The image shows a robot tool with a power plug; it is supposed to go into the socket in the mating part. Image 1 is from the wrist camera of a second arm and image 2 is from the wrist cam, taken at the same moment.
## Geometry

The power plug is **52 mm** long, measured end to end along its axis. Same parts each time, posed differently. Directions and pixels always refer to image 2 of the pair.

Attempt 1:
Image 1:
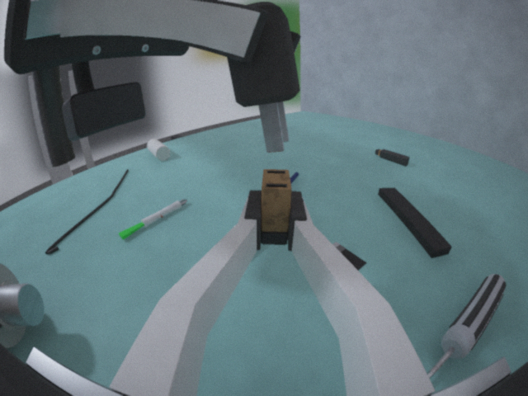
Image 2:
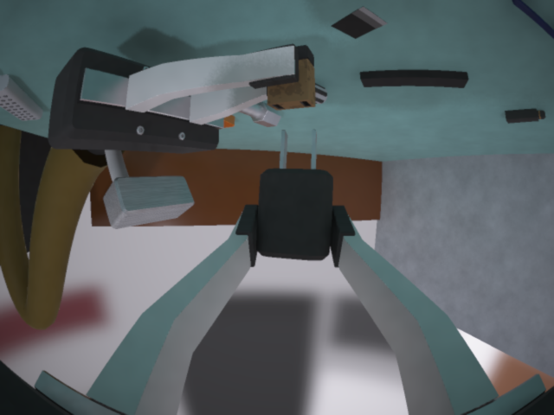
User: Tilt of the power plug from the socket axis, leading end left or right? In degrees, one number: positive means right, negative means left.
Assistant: 2

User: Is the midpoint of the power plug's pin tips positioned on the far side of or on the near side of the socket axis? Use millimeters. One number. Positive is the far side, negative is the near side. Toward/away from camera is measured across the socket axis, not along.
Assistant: -0.5

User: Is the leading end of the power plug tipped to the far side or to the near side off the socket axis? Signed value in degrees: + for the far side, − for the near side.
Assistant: 10

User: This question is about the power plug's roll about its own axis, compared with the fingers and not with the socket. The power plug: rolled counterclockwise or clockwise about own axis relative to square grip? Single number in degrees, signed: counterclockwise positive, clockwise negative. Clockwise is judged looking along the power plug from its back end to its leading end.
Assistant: 9

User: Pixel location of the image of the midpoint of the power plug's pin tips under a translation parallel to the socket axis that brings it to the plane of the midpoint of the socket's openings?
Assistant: (299, 105)

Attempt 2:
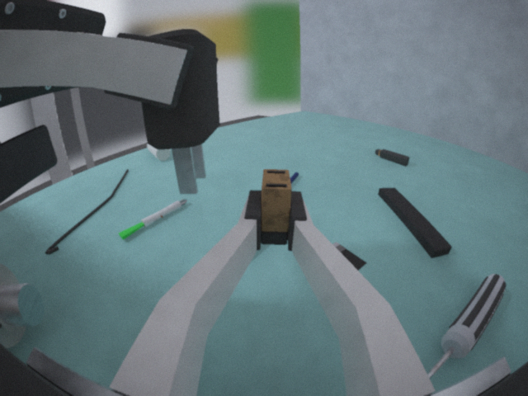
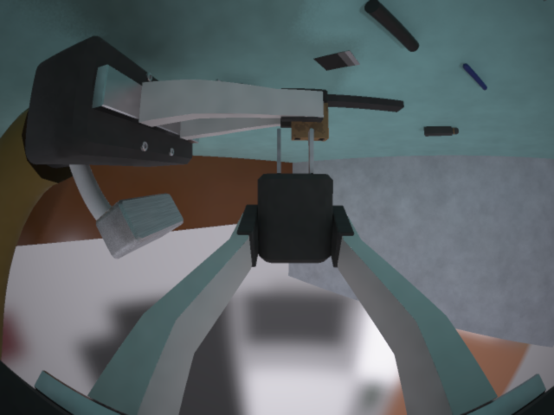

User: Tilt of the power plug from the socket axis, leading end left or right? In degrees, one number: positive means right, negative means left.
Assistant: 0

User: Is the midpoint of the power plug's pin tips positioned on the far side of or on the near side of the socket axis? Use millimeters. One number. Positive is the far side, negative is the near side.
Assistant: -31.1

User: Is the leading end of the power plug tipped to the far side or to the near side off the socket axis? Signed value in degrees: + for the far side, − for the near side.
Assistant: 2

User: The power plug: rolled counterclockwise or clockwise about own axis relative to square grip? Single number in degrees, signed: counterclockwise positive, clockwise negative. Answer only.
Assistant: -1

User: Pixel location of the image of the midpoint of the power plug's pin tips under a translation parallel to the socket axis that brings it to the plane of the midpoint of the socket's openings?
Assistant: (294, 127)

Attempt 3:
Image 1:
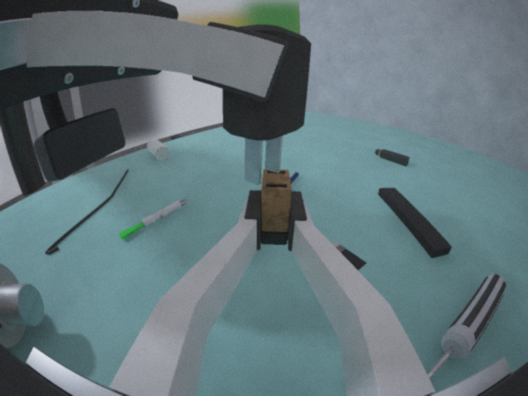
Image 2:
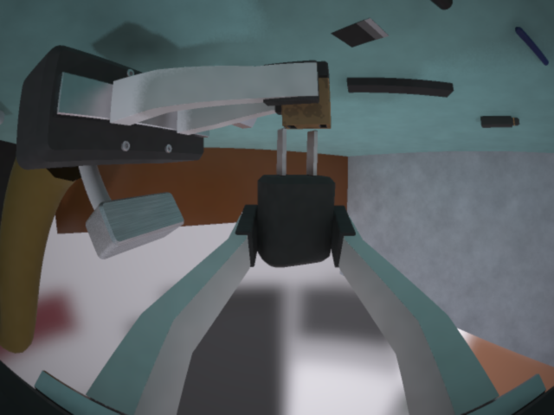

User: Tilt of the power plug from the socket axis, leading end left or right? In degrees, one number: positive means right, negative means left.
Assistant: 2

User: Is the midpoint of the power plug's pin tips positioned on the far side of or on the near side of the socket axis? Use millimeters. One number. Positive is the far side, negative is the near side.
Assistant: -4.7

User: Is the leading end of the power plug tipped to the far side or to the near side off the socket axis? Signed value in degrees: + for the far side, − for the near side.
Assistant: -2

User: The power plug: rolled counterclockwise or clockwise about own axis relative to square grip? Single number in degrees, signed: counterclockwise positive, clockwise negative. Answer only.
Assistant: -21

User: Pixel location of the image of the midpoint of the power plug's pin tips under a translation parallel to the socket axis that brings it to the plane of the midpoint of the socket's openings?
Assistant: (297, 124)

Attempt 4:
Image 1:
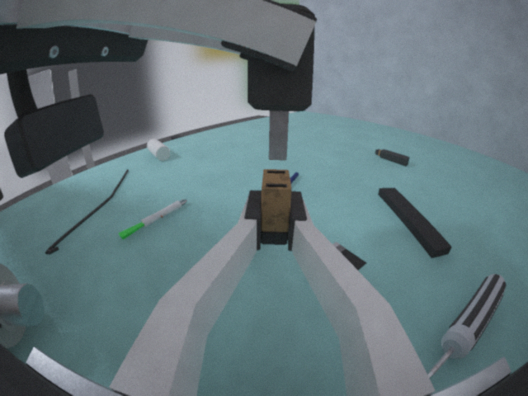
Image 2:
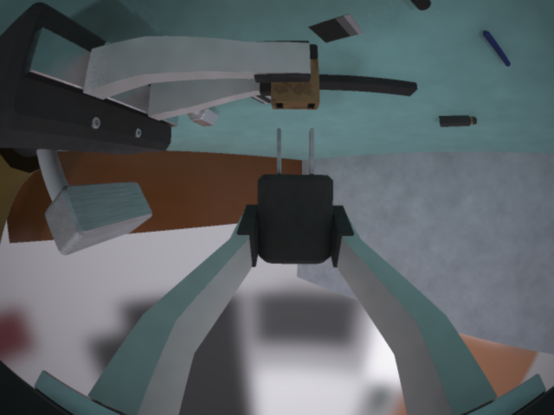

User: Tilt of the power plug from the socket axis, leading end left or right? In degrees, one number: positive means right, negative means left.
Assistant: 0

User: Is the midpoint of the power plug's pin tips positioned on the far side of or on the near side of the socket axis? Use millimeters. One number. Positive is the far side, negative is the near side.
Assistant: 0.0

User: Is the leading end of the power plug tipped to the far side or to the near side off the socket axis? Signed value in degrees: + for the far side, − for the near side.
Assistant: 0

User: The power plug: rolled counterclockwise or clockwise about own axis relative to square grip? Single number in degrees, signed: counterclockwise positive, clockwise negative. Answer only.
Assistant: 0

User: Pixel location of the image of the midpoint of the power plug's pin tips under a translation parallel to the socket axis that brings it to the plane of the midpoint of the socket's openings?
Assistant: (295, 105)

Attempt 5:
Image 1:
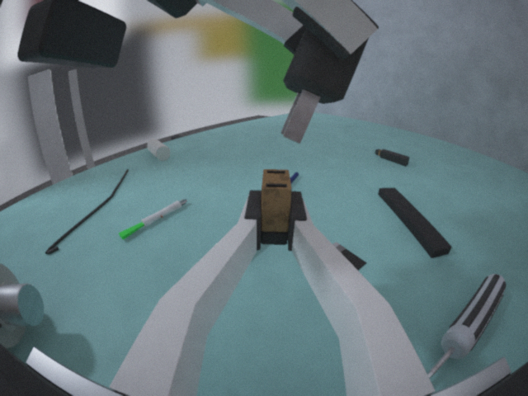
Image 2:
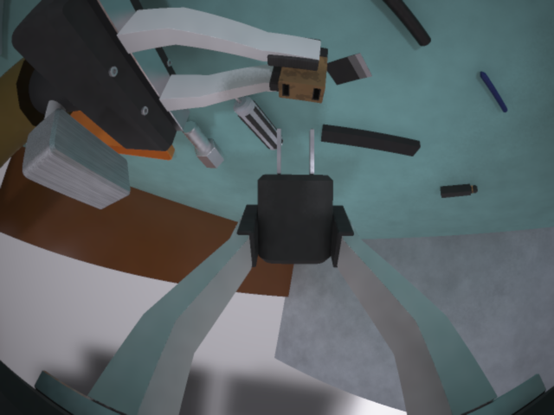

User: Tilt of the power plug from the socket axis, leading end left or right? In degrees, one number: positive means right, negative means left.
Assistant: -9

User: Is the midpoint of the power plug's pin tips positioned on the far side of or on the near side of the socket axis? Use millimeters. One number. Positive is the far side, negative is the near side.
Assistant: 4.2

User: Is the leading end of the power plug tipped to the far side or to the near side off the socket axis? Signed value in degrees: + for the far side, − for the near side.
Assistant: -21

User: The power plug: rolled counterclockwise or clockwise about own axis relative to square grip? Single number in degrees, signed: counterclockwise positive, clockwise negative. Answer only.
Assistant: 0

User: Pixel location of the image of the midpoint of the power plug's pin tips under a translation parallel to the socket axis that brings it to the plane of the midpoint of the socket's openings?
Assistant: (300, 98)

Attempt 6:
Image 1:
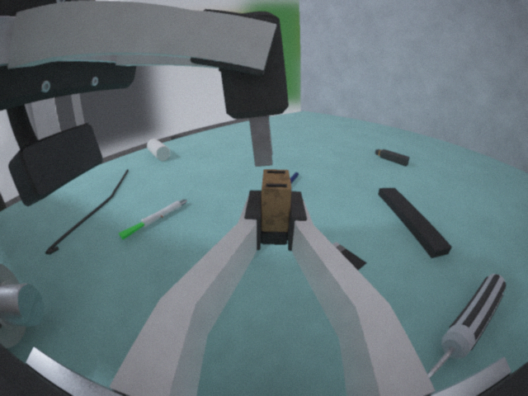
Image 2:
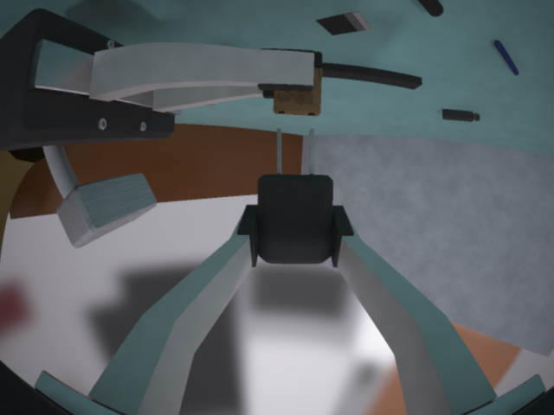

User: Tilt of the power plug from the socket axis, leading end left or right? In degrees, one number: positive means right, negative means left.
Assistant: -3

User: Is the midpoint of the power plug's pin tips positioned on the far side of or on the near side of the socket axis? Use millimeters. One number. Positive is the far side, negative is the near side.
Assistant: -4.7

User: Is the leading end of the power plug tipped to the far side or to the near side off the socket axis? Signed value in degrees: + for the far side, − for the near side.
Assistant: 7

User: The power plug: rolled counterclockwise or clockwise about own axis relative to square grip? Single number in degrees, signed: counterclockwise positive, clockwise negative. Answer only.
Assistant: 0

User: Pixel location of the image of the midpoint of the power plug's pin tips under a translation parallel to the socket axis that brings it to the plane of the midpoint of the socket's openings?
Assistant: (296, 111)
